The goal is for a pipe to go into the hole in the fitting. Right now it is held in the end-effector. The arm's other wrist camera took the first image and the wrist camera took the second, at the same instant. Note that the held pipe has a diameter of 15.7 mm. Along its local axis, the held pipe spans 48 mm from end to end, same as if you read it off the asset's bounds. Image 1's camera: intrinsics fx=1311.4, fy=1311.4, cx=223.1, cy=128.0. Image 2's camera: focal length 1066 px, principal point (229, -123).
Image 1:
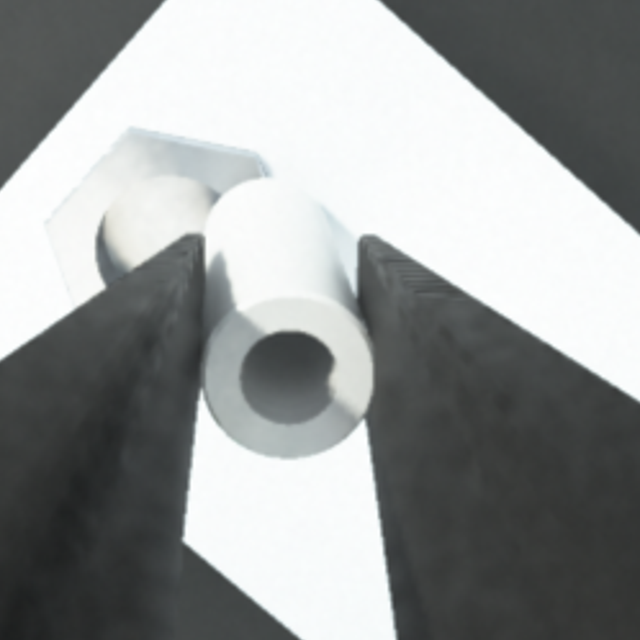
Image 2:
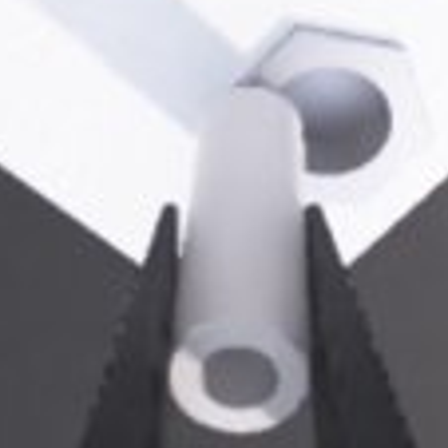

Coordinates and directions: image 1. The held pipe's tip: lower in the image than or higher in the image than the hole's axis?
higher
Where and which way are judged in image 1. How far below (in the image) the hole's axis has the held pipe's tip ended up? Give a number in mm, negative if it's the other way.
-1.5
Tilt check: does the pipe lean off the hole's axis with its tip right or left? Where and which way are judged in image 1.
left
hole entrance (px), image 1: (170, 251)
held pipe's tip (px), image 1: (267, 240)
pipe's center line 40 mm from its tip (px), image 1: (284, 347)
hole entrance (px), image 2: (329, 122)
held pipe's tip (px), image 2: (249, 132)
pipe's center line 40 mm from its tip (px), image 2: (241, 324)
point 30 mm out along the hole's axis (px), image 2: (347, 254)
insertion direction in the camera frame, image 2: [0.01, -0.32, 0.95]
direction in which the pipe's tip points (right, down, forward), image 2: [0.04, -0.33, 0.94]
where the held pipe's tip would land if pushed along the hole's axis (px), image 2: (249, 130)
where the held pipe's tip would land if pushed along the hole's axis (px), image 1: (267, 240)
